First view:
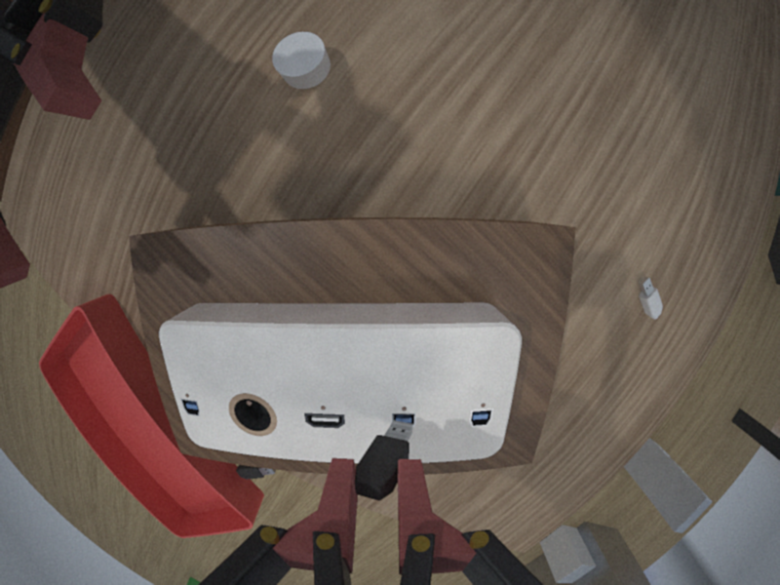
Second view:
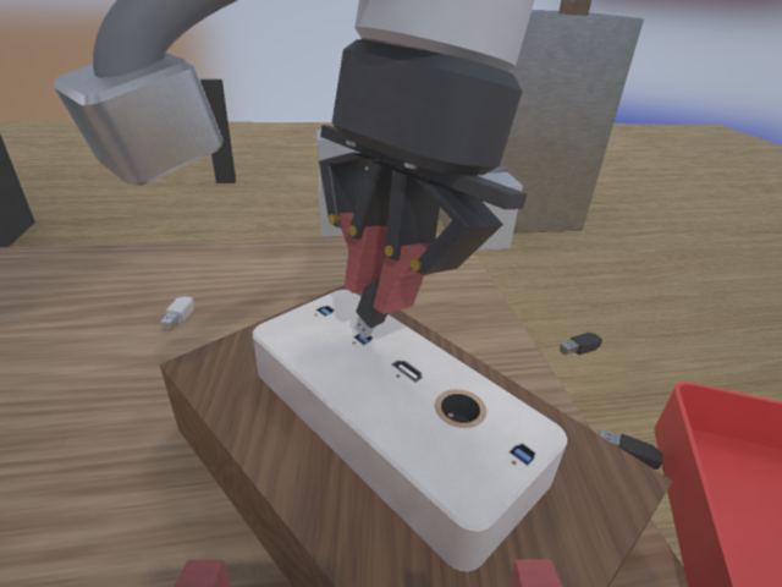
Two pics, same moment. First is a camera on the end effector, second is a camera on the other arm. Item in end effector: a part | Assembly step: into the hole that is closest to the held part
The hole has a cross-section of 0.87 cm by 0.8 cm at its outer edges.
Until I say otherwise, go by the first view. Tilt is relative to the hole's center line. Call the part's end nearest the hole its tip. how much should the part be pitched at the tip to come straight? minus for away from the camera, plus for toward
+2°

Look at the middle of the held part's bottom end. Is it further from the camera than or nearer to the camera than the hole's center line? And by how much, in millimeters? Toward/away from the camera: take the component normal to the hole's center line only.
0 mm

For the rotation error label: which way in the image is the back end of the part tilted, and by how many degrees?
Left, 20°
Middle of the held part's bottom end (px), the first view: (403, 428)
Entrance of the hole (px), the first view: (403, 421)
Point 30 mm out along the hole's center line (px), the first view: (407, 473)
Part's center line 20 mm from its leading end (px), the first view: (385, 460)
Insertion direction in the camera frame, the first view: [-0.01, -0.25, 0.97]
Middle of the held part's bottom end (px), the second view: (364, 330)
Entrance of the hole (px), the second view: (363, 337)
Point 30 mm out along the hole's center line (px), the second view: (364, 289)
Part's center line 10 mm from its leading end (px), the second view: (368, 319)
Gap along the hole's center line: 5 mm
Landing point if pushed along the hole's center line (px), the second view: (364, 338)
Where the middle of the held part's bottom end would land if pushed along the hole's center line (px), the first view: (402, 421)

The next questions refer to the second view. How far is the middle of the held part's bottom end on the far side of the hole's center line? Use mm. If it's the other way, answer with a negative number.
-1

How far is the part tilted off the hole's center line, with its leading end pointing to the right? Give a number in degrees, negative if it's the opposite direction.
-13

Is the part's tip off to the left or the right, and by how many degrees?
The left, 13°
